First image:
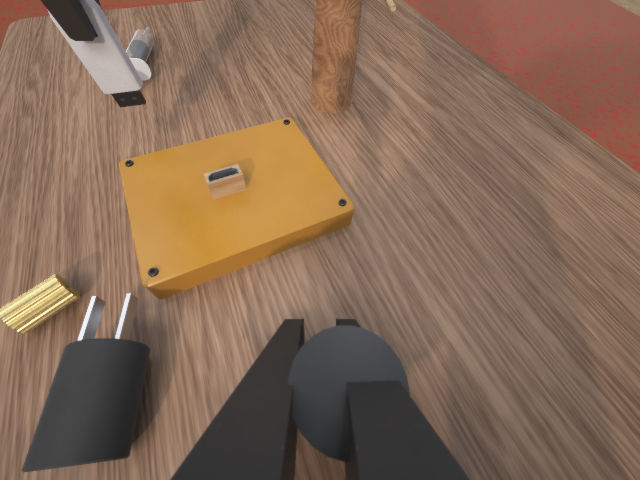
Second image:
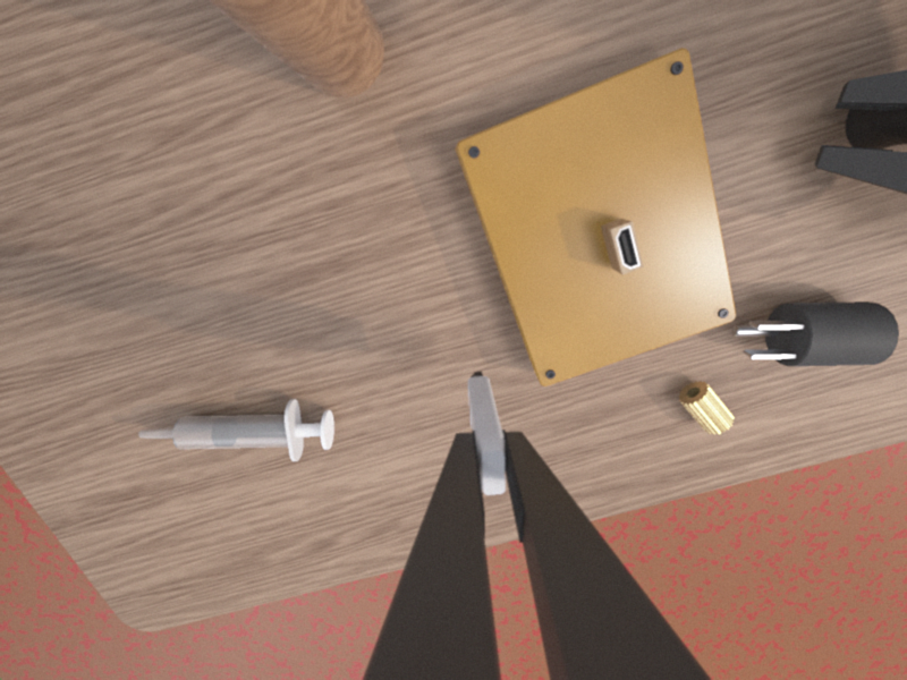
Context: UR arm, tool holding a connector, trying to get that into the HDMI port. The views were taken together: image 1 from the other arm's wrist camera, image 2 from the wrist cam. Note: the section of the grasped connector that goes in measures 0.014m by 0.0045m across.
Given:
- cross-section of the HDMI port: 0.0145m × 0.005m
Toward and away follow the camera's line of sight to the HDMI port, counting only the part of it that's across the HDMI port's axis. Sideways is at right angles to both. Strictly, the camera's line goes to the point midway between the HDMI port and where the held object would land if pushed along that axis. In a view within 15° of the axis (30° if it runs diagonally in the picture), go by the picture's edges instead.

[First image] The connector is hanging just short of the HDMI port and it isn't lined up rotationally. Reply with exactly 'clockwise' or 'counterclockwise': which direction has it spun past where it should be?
clockwise
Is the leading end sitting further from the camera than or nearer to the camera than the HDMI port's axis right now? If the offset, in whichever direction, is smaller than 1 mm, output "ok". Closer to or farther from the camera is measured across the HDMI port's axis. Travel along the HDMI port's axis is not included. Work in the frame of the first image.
further
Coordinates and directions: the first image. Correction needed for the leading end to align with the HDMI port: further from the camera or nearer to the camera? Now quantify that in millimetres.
nearer, 70 mm
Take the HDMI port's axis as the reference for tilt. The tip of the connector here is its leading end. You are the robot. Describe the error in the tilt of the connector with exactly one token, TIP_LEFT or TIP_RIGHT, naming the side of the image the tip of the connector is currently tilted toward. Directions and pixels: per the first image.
TIP_RIGHT
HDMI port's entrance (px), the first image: (223, 173)
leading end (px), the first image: (133, 103)
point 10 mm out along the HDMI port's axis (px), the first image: (218, 158)
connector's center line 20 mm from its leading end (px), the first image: (110, 67)
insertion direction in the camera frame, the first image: [-0.04, 0.55, 0.84]
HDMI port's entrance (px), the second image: (627, 248)
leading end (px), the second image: (476, 386)
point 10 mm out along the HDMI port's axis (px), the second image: (638, 253)
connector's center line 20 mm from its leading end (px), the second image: (482, 415)
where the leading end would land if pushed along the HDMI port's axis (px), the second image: (476, 382)
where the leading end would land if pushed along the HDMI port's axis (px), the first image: (137, 110)
